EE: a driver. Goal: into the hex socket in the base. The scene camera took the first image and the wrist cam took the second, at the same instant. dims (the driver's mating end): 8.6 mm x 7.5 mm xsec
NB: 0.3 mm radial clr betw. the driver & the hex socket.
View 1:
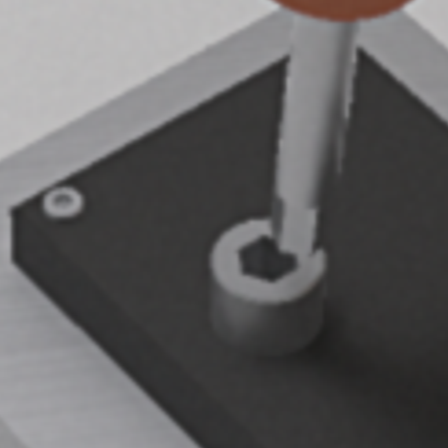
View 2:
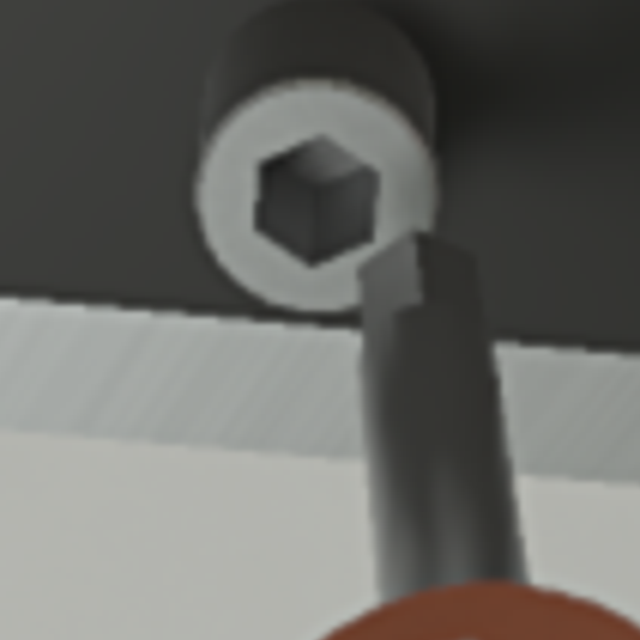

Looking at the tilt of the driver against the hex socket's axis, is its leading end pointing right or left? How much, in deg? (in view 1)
Left, 4°
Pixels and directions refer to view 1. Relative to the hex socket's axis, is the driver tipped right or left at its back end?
Right
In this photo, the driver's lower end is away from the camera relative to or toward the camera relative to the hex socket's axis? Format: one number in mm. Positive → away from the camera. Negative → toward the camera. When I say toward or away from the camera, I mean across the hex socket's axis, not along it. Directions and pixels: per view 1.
-4.9
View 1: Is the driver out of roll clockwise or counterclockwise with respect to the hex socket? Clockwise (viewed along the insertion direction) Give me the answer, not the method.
Counterclockwise
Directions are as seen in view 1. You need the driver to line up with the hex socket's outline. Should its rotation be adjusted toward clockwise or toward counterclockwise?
It should be adjusted toward clockwise.
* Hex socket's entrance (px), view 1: [268, 258]
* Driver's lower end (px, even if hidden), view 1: [300, 236]
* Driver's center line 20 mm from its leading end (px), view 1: [313, 133]
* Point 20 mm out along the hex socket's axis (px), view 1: [269, 157]
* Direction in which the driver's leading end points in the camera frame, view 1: [-0.10, 0.76, 0.64]
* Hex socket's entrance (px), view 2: [316, 202]
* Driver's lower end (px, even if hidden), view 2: [417, 289]
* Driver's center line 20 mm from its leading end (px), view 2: [437, 457]
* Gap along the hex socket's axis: 9.8 mm
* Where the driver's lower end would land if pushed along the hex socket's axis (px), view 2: [416, 208]
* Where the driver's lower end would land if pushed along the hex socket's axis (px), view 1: [299, 285]
